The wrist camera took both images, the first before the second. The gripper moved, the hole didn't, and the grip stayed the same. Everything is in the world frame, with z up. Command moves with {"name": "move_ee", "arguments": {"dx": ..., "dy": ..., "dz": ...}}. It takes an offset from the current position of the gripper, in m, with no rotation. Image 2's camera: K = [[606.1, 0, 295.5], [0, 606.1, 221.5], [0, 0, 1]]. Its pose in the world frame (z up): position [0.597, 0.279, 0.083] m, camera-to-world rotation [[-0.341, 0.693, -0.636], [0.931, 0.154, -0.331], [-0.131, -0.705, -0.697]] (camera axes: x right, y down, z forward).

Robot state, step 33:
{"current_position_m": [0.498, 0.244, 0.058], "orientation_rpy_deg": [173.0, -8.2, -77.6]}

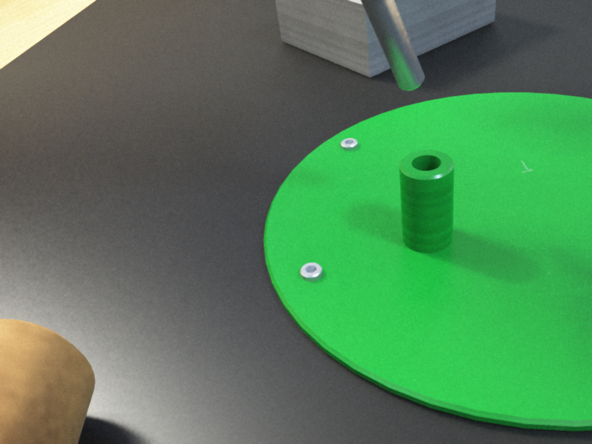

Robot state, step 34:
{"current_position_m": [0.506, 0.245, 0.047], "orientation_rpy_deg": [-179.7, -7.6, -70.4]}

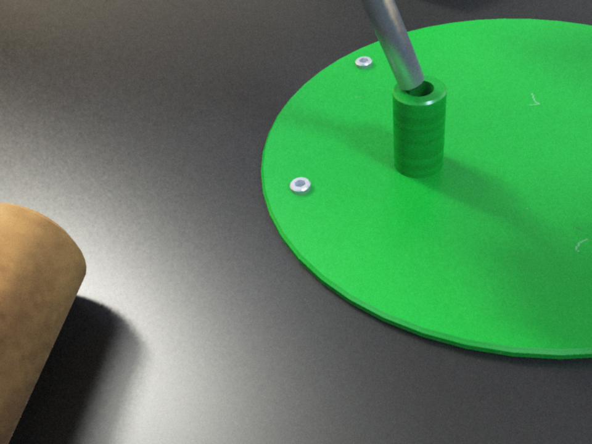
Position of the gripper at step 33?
[0.498, 0.244, 0.058]

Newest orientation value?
[-179.7, -7.6, -70.4]

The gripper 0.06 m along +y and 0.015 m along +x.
{"name": "move_ee", "arguments": {"dx": 0.015, "dy": 0.060, "dz": 0.000}}

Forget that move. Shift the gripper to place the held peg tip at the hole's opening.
{"name": "move_ee", "arguments": {"dx": 0.000, "dy": 0.001, "dz": -0.001}}
